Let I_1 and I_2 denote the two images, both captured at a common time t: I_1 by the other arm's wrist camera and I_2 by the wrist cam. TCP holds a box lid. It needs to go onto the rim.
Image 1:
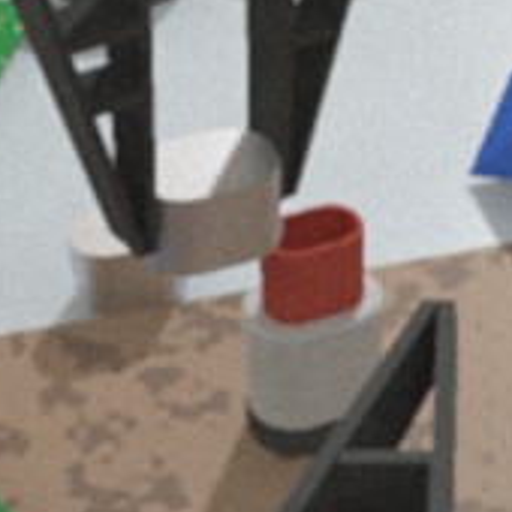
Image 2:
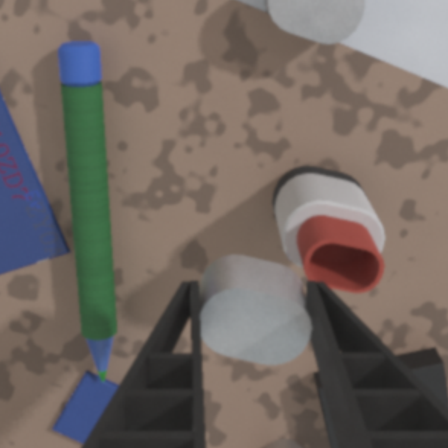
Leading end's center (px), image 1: (210, 240)
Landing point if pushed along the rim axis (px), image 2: (249, 273)
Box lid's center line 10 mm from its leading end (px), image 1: (207, 186)
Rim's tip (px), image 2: (344, 266)
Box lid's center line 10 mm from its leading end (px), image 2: (253, 316)

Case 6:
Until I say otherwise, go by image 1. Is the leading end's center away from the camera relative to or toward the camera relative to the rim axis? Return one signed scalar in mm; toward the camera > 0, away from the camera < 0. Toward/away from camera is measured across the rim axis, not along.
13

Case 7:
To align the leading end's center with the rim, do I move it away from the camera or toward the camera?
Away

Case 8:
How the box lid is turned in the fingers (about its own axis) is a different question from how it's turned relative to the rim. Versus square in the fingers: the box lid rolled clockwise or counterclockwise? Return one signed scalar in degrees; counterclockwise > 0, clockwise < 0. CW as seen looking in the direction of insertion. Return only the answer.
-13.9

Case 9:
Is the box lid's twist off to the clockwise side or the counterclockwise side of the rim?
clockwise

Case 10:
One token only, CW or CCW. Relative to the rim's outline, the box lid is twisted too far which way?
CW
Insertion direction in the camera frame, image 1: [-0.04, 0.81, 0.58]
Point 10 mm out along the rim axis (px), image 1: (310, 176)
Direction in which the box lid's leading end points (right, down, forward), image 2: [0.03, -0.42, 0.91]
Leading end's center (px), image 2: (251, 290)
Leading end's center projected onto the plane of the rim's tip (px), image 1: (213, 282)
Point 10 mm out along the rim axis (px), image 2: (352, 288)
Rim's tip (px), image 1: (311, 228)

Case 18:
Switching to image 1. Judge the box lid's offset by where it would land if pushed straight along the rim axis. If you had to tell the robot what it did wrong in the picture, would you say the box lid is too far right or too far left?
I'd say it's too far left.

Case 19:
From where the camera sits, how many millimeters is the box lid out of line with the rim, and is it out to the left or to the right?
15 mm, to the left

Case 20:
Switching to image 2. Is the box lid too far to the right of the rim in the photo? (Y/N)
N

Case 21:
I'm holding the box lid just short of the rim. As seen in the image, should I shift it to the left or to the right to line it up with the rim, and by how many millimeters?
To the right, 20 mm
